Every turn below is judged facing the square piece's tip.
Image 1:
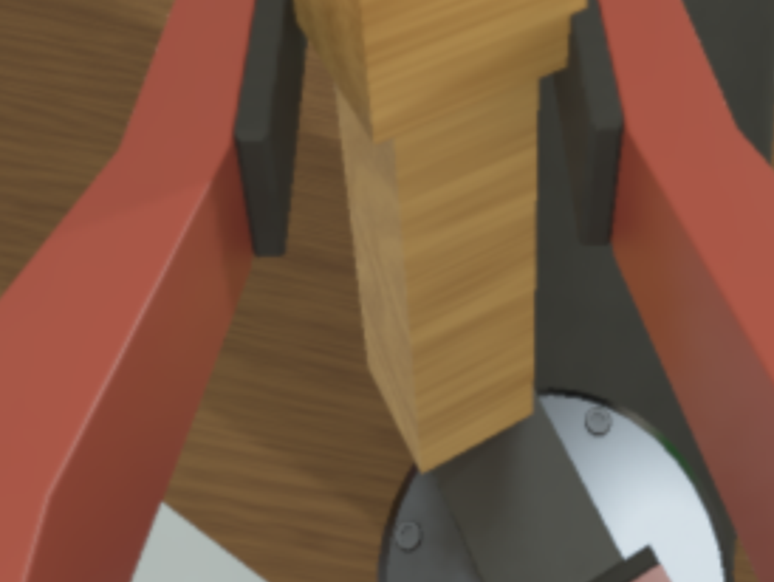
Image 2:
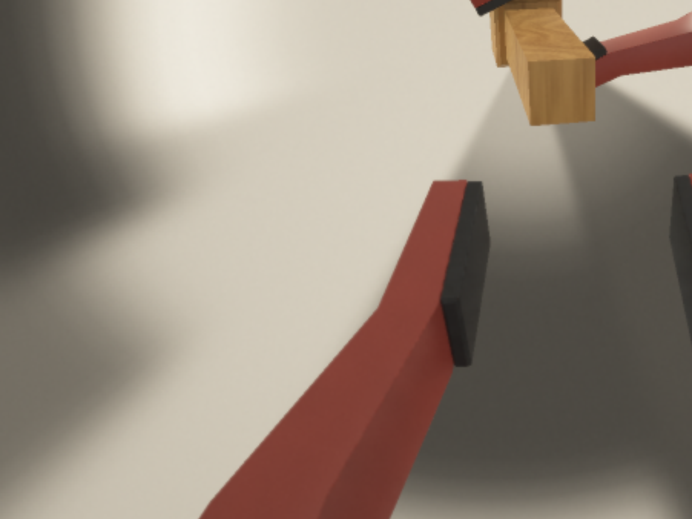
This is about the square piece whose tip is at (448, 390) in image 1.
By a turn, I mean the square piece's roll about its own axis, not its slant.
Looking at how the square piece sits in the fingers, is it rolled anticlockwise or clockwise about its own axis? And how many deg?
clockwise, 26 deg
